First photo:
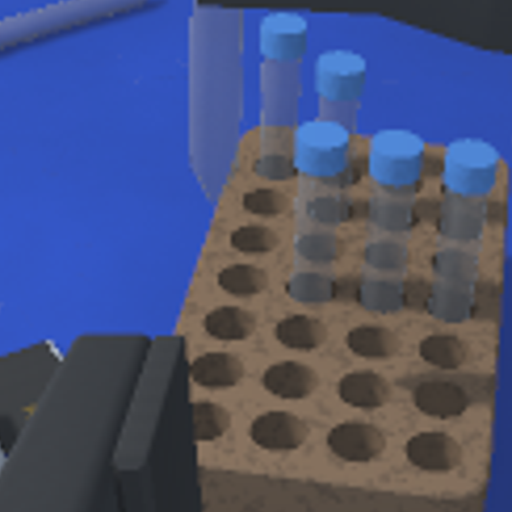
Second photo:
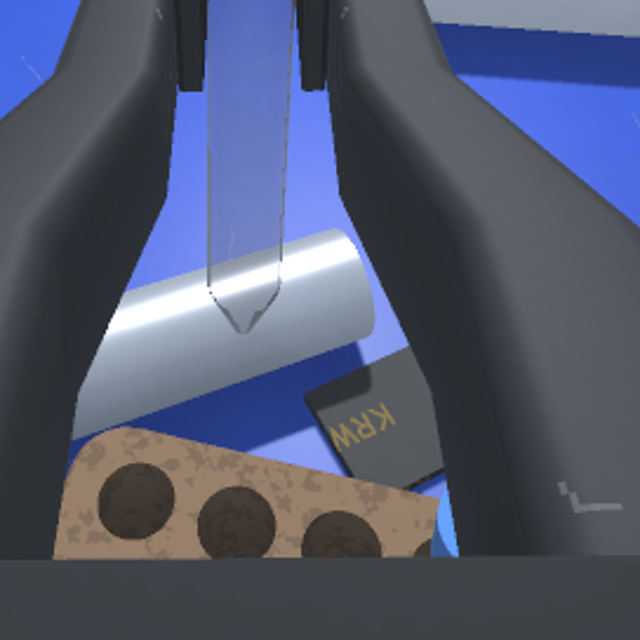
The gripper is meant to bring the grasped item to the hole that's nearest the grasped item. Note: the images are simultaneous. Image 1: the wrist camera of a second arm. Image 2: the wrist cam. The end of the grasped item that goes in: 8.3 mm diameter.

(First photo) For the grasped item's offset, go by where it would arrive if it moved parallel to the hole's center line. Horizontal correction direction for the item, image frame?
right
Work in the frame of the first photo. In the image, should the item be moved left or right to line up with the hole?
Right
